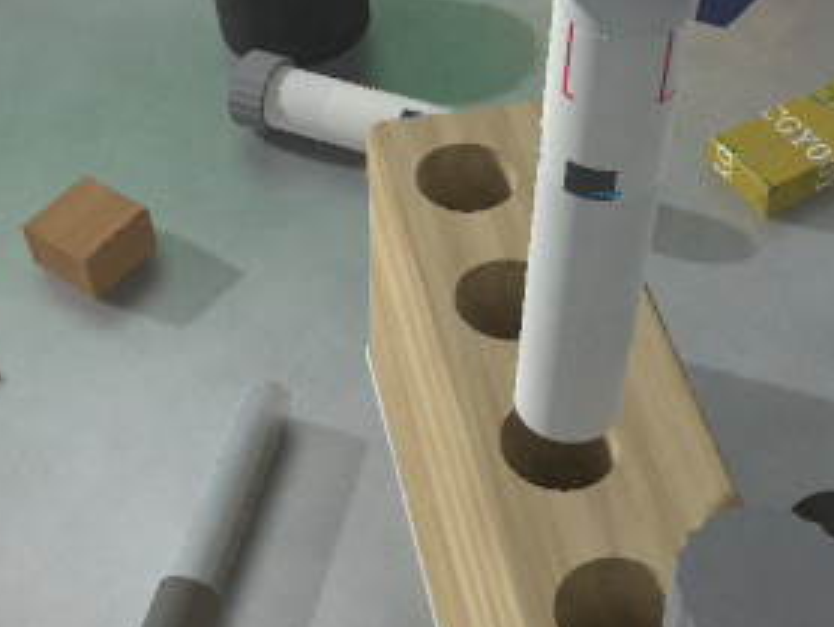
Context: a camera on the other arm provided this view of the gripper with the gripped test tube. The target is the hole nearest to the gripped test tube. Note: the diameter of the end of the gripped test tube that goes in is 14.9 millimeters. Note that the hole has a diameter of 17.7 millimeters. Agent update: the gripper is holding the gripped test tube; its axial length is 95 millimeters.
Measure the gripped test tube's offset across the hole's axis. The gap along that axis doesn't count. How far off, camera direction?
2.4 mm too close to the camera.
